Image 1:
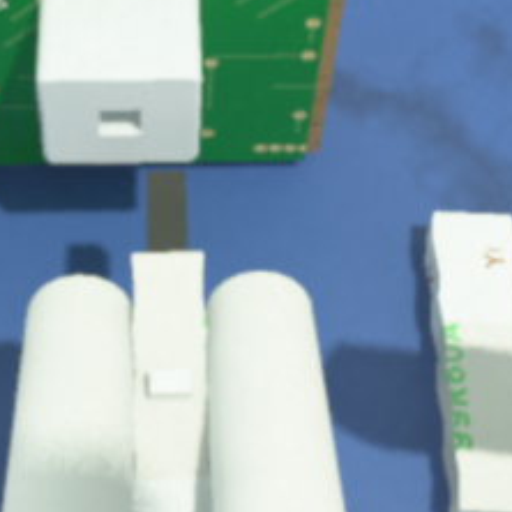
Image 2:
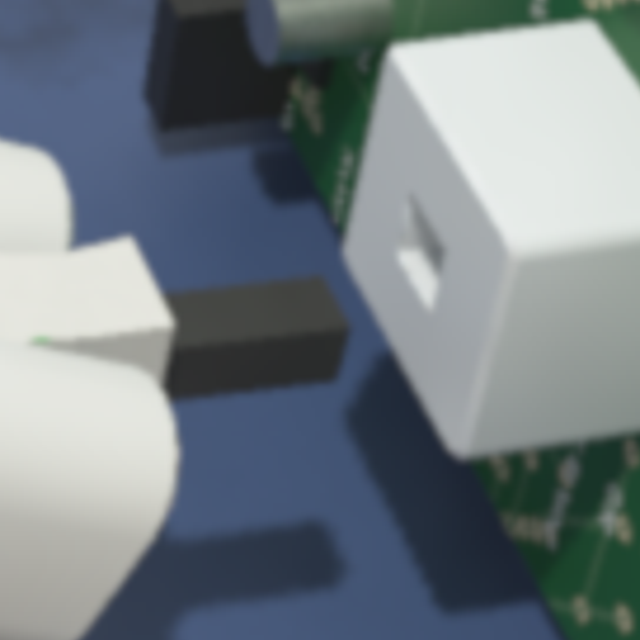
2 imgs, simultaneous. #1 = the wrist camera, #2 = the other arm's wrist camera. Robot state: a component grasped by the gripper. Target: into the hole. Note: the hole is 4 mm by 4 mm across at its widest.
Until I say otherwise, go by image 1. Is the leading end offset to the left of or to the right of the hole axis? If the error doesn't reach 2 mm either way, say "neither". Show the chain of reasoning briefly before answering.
Leading end at (165,181), hole at (120,122)
Gap along the axis ≈ 6.5 mm
Pushed straight in, it lands at (164,121)
Its miss has a component of 44.4 px to the right
Scale that way ≈ 10.46 px/mm
Offset = 44.4 / 10.46 = 4.2 mm
Final answer: right
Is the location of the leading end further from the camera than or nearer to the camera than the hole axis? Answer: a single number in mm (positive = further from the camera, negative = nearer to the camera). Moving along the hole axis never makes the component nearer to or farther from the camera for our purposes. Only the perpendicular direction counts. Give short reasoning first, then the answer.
Image 1: leading end at (165,181), hole at (120,122)
Image 2: leading end at (331,328), hole at (420,251)
Let g be the gap along the axis, d the offset away from image 1's camera, and s the offset to the right in image 1
s ≈ 4.2 mm
In image 1 it looks 5.4 mm out along the axis: 0.84 g + 0.54 d - 0.01 s = 5.4
In image 2 it looks 3.0 mm across the axis (down is positive): 0.68 d + 0.73 s = 3.0
Solving: g = 6.5 mm, d = -0.1 mm
Final answer: -0.1
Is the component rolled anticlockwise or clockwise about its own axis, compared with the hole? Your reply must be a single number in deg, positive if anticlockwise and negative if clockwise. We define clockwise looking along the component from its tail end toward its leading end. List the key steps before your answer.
Across its leading end, its midline runs from (146,181) to (185,180)
Matched to the hole, that would run from (146,181) to (185,181)
So it's rolled about 1° anticlockwise
Final answer: +1
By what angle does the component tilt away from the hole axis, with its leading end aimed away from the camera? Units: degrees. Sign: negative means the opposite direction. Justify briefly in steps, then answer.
If it were straight, the component would be seen about 60° from end-on
It's seen about 57° from end-on
Its tail end leans 60 - 57 = 3° nearer to the camera, so its leading end points further from the camera
Final answer: +3
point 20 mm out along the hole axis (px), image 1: (119,322)
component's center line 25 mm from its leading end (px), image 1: (172,453)
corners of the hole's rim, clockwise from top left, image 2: (411,194), (444,250), (429,308), (397,252)
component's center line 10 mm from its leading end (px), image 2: (136,351)
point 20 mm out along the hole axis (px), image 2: (38,305)
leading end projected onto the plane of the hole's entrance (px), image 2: (456,309)
